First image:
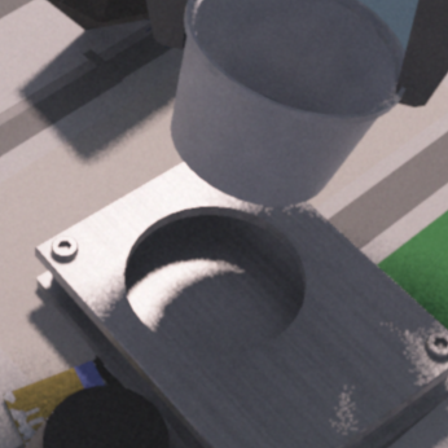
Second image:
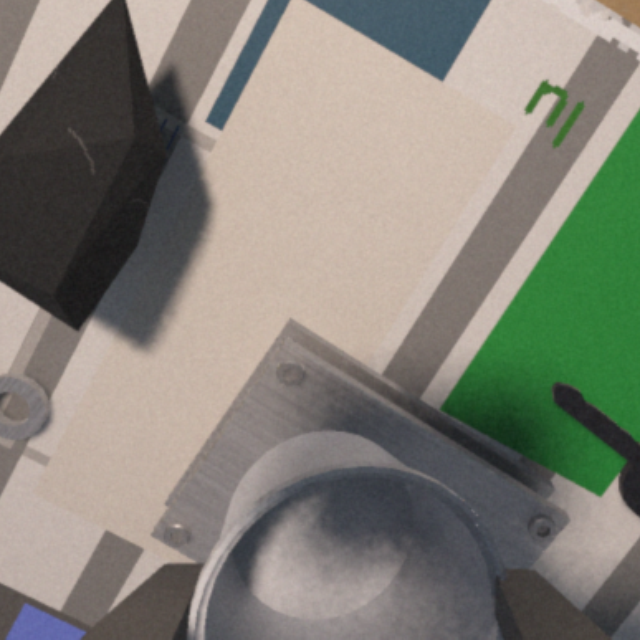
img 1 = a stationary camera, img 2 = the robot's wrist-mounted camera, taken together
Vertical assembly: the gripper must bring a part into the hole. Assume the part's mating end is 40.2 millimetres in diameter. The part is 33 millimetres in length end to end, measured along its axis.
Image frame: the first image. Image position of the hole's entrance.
[214, 276]
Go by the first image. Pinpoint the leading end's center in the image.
[251, 145]
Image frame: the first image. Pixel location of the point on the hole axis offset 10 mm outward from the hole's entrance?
[217, 252]
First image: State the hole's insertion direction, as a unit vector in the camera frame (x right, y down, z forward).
[0.02, 0.64, 0.76]
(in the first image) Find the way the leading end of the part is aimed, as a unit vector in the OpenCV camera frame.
[-0.23, 0.70, 0.68]
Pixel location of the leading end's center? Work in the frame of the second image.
[323, 526]
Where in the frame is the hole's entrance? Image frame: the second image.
[323, 516]
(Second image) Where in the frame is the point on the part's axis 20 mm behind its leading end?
[340, 580]
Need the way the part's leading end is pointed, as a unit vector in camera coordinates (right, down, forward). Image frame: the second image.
[-0.17, -0.04, 0.98]
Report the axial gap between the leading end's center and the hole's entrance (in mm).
29.3
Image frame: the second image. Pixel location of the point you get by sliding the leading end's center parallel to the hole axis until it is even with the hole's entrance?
[328, 449]
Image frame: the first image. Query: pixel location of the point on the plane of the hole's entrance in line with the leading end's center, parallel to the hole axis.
[241, 221]
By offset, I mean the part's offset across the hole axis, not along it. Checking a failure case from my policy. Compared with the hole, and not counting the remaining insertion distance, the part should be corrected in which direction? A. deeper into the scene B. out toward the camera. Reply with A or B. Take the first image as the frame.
B
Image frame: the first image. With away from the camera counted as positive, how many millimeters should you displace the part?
-18.5 mm
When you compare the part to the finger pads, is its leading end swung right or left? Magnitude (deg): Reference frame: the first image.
11° left
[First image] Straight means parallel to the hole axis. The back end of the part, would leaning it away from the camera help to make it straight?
No
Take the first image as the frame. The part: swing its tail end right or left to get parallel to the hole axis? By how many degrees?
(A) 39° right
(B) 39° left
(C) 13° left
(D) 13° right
C
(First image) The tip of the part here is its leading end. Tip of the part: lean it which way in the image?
Right
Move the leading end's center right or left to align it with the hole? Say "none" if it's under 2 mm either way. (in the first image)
Left
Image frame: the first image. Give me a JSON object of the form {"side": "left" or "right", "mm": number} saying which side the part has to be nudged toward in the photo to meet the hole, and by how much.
{"side": "left", "mm": 5.0}
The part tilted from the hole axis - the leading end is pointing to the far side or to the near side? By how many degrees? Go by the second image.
11° to the far side
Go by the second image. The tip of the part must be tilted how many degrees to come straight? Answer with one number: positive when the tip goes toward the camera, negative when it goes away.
+11°
